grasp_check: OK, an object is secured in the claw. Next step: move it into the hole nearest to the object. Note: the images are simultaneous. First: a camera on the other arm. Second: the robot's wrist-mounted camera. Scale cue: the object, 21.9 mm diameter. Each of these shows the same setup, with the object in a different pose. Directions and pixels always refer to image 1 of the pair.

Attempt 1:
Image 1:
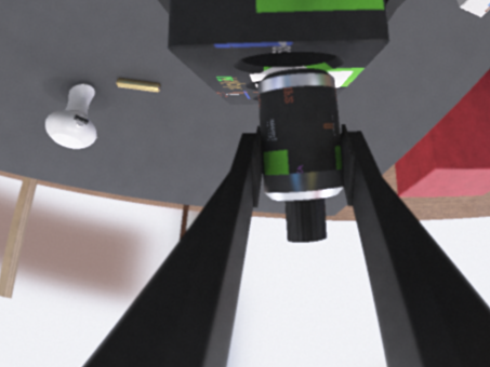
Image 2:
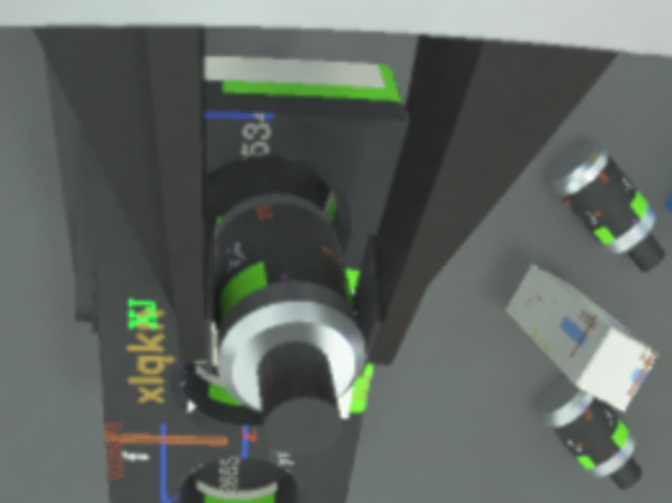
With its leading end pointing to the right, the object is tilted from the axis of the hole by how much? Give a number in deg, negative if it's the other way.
-3

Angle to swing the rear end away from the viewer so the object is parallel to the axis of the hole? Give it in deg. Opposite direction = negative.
+2

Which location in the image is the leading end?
x=295, y=75

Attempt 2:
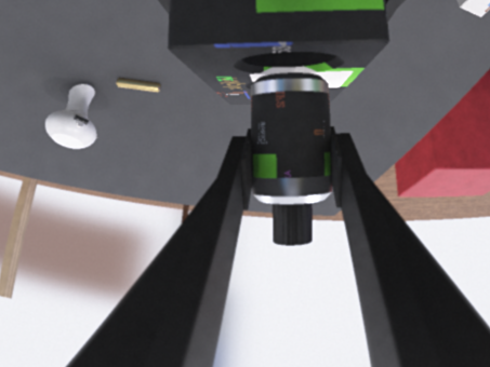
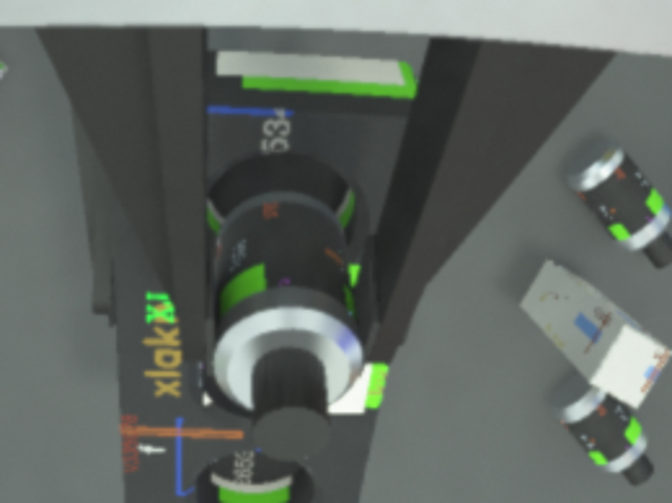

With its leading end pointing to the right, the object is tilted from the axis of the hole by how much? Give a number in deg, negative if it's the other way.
0

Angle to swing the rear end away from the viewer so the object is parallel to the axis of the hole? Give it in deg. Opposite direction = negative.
0

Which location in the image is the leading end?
x=289, y=78

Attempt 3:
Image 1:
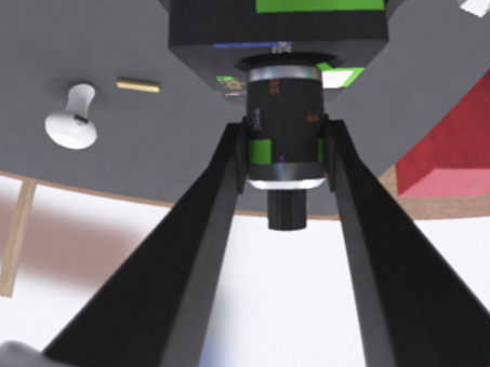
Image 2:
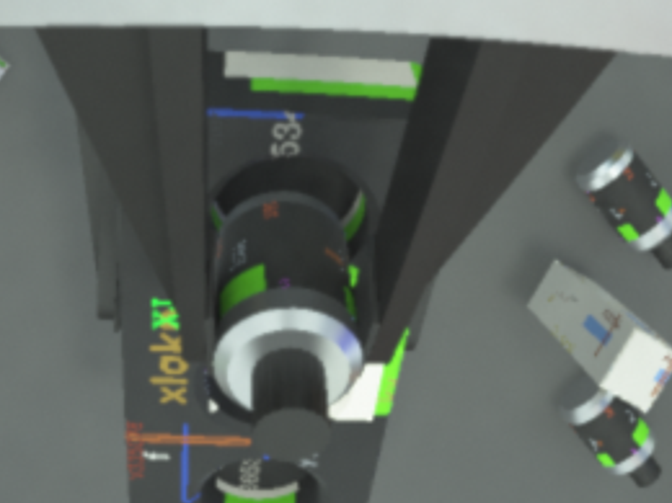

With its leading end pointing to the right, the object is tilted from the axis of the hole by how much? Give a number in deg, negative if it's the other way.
0

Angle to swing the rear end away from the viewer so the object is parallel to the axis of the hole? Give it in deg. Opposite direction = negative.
0

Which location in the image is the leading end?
x=284, y=66

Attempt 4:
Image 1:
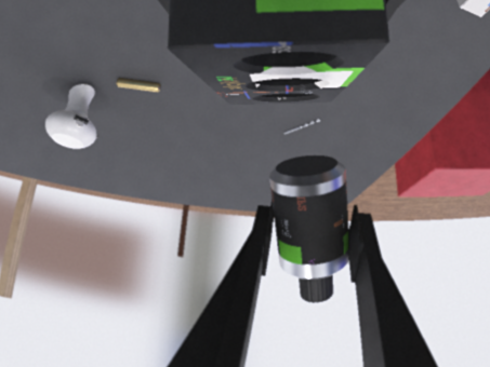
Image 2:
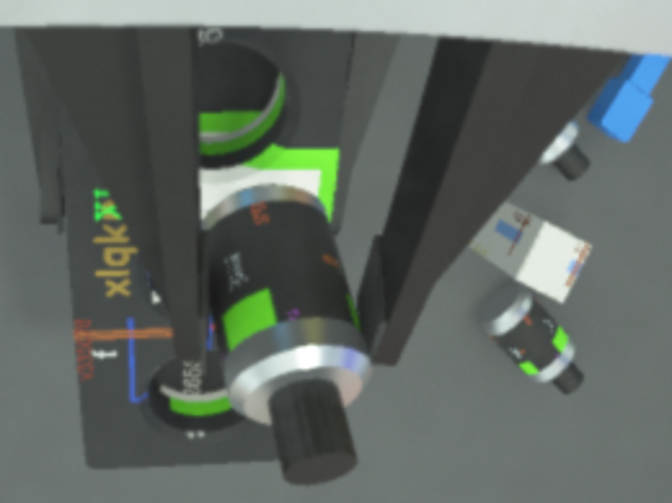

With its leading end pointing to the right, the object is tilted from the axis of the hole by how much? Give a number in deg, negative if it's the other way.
-4

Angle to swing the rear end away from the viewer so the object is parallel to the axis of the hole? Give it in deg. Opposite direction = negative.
-17

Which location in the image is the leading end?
x=306, y=165

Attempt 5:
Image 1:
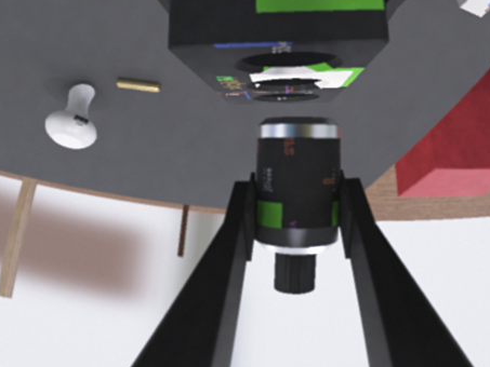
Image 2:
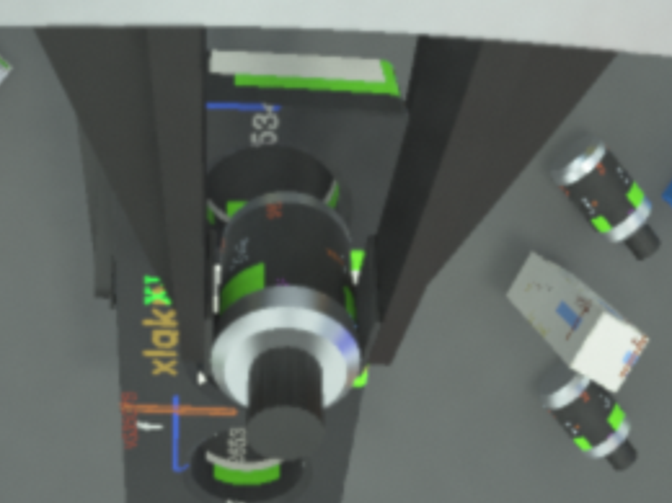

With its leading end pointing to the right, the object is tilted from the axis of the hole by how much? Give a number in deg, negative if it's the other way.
+2

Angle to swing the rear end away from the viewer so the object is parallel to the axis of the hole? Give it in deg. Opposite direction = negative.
0

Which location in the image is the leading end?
x=299, y=119

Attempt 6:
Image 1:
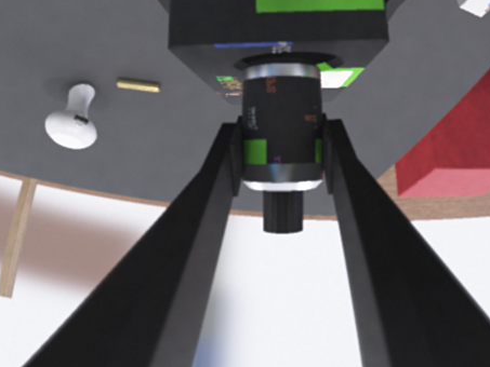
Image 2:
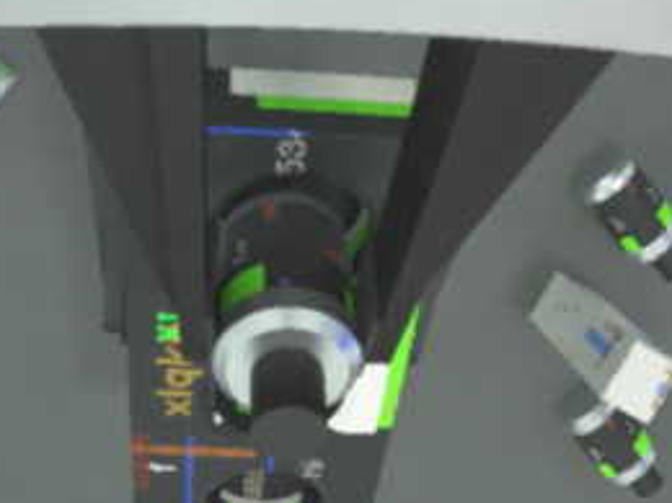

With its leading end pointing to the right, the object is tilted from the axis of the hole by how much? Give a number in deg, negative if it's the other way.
+1

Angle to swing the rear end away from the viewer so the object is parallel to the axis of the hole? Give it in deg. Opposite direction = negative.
0

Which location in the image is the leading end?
x=281, y=64
